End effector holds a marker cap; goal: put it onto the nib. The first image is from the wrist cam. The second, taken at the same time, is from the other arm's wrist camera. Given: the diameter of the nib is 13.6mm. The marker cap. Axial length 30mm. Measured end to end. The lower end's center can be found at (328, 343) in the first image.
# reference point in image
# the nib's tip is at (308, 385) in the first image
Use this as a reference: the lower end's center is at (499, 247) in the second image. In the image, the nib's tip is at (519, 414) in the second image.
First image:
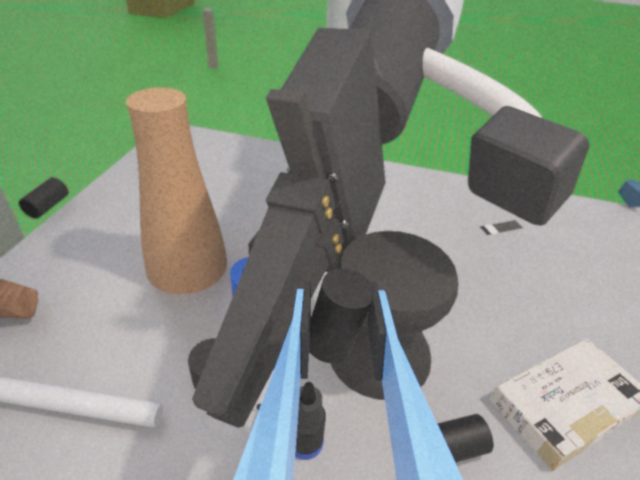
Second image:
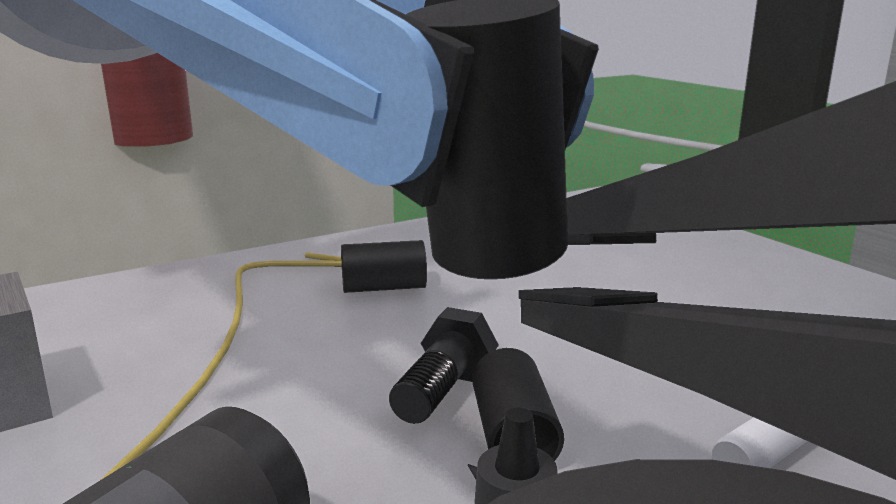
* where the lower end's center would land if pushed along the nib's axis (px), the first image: (323, 385)
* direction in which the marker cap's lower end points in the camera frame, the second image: [0.10, 0.89, 0.45]
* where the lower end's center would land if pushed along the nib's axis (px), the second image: (494, 432)
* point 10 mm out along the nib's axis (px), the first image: (309, 371)
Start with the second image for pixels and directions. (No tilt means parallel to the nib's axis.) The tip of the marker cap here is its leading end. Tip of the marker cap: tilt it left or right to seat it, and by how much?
Left by 5.4°
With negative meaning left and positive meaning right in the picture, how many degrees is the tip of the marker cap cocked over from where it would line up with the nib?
5.4°
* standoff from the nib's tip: 28 mm
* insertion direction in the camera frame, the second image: [0.00, 0.94, 0.34]
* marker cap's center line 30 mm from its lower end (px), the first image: (348, 288)
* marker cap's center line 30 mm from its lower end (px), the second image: (480, 11)
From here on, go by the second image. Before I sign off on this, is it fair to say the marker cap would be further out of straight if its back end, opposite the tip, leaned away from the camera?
No
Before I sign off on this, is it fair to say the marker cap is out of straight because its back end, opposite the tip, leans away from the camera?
No
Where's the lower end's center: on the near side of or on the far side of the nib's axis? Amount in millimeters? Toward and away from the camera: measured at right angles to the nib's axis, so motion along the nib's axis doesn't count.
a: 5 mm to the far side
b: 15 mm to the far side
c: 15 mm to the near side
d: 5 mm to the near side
d
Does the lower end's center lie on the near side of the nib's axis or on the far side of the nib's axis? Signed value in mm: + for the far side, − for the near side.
-5
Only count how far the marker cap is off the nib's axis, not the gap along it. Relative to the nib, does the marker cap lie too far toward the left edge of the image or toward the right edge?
It lies too far toward the left edge.
